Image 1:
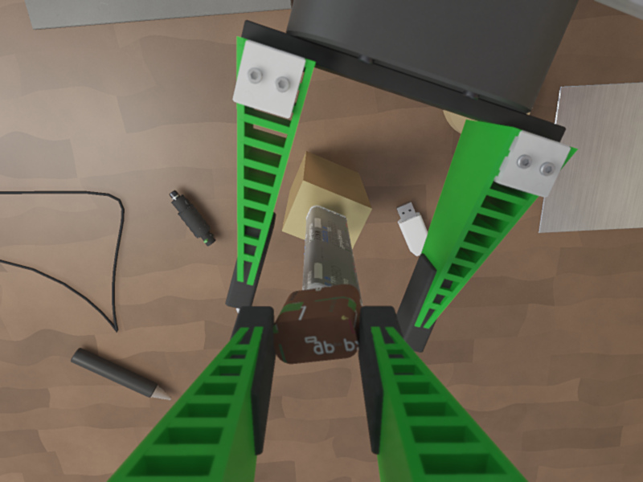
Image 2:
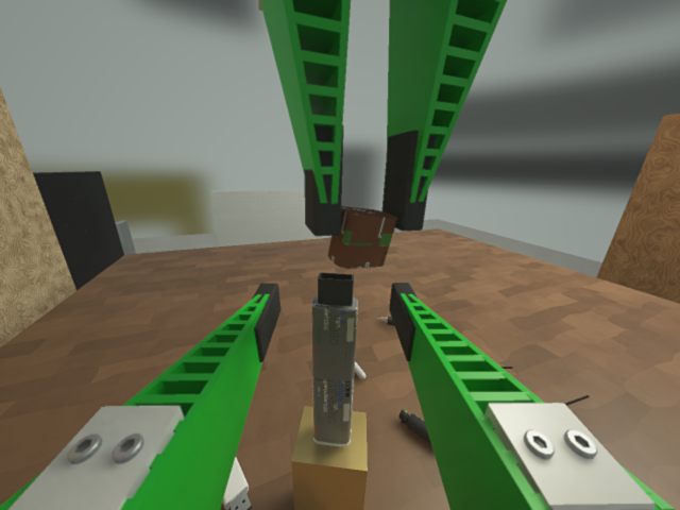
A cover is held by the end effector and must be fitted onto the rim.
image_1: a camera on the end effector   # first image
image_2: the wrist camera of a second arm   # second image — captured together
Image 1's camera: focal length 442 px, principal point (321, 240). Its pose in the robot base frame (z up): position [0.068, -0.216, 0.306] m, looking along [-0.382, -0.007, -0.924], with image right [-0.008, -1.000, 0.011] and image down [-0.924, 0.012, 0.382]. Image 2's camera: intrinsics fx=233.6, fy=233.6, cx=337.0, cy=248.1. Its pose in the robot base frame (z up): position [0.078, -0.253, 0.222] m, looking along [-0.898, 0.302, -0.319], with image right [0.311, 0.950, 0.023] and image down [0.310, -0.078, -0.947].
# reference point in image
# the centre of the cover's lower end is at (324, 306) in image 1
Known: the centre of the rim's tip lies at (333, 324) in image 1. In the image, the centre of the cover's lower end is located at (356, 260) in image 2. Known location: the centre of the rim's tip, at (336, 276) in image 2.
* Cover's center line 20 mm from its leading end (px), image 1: (313, 340)
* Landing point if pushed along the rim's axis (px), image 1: (324, 285)
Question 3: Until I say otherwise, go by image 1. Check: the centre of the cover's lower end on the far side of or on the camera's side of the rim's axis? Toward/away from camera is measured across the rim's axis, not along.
Camera's side
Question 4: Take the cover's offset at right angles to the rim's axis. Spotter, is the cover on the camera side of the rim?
Yes
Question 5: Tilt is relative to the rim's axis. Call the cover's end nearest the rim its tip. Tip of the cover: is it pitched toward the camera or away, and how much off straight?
Away, 4°
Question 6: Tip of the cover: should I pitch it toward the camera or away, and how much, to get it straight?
Toward, 4°
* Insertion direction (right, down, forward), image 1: [-0.01, -0.38, 0.92]
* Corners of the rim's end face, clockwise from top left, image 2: (319, 272), (354, 274), (353, 280), (317, 278)
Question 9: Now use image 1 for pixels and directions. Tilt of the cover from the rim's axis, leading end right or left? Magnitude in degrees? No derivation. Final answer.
Right, 9°
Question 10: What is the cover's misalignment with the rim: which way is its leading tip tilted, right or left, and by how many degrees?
Right, 9 degrees
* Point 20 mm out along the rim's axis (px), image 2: (336, 236)
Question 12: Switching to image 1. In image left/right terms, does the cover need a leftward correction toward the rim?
No
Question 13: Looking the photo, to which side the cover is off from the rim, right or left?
Left
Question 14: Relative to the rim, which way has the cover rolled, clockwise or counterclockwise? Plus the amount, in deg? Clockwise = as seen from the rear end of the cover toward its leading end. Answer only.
Counterclockwise, 36°
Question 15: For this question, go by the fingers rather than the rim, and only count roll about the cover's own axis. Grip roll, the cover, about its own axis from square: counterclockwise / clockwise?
Counterclockwise
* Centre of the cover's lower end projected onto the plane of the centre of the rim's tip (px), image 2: (354, 291)
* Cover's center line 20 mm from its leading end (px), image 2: (368, 212)
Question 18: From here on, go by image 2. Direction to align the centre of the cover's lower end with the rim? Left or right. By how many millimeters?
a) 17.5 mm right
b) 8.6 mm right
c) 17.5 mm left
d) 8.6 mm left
d
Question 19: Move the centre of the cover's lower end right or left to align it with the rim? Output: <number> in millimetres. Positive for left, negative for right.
8.6
